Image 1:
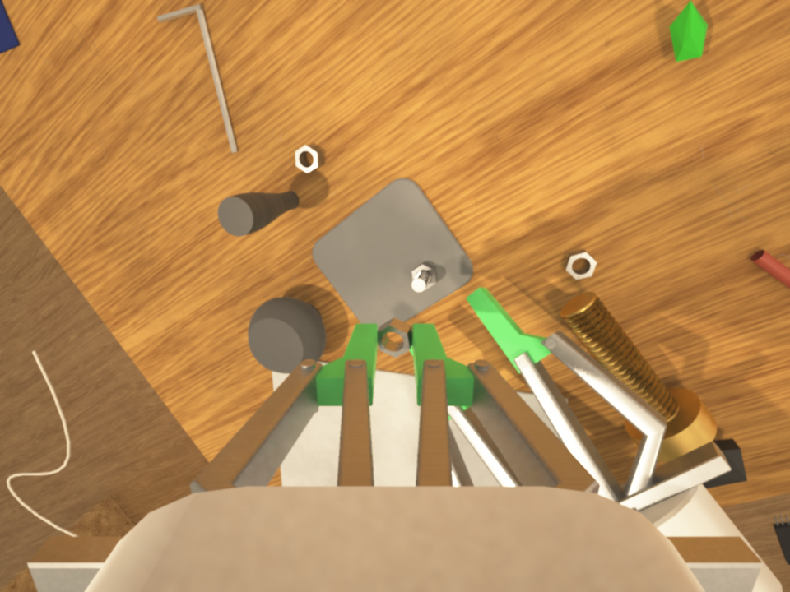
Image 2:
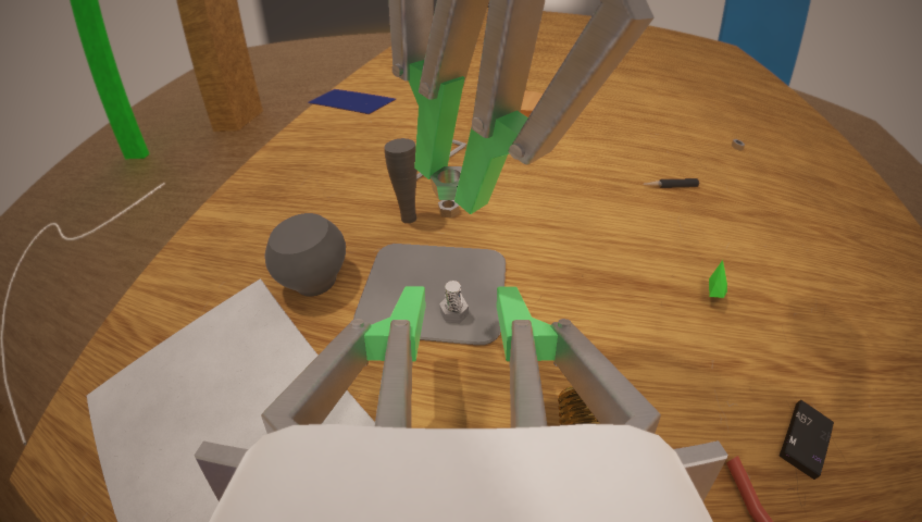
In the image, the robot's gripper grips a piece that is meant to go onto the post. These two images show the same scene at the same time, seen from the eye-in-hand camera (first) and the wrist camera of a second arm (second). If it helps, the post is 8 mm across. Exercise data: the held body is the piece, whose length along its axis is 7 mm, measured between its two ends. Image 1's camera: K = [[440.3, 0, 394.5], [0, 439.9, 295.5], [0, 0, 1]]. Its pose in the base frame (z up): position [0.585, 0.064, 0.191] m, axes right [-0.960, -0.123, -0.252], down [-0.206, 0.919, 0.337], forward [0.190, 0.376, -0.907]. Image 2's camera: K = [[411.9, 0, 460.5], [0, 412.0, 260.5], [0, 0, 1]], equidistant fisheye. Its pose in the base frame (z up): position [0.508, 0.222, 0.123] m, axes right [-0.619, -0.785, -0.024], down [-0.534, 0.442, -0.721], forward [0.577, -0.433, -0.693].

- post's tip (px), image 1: (418, 285)
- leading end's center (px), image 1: (397, 333)
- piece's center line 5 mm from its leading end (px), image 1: (394, 339)
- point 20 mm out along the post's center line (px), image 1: (410, 298)
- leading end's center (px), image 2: (451, 190)
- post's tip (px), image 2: (452, 286)
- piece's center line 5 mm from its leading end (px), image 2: (449, 179)
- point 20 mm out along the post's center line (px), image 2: (451, 256)
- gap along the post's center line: 57 mm
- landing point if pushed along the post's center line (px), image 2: (456, 290)
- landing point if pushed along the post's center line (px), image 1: (424, 287)
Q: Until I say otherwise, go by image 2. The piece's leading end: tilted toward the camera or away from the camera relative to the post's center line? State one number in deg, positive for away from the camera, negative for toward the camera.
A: 4
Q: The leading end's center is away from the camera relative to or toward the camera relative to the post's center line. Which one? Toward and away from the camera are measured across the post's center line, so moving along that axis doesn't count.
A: toward
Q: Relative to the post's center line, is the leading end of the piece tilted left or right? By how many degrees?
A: 5° right
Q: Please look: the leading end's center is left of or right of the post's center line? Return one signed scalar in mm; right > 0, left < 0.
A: 1
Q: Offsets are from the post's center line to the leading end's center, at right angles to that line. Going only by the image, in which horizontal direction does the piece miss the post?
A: Rightward
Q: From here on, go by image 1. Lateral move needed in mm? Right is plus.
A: -3 mm
